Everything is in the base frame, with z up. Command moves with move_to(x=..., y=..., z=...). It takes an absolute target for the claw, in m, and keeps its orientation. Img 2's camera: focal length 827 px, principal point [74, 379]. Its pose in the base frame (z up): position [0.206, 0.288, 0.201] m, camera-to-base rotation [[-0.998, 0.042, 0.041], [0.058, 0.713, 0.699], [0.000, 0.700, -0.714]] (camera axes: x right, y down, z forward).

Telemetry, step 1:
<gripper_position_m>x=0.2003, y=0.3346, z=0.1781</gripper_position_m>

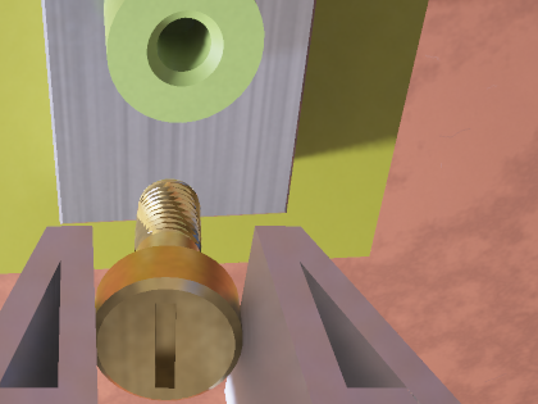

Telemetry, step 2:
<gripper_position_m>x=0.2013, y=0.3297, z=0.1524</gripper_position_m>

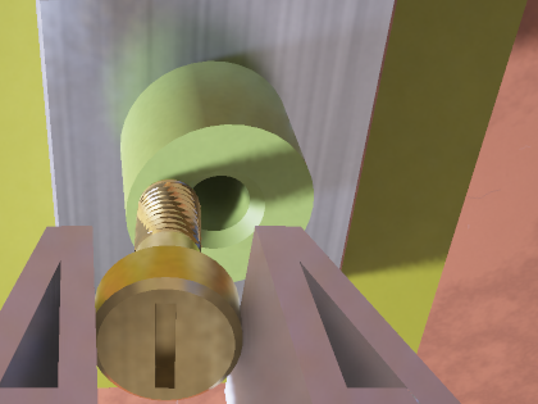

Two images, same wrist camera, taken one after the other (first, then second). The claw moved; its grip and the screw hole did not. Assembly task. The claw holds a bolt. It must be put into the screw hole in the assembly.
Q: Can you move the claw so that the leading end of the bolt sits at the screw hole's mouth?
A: move_to(x=0.1964, y=0.3309, z=0.1519)

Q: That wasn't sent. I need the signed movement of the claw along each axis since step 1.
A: x=0.0010, y=-0.0049, z=-0.0257
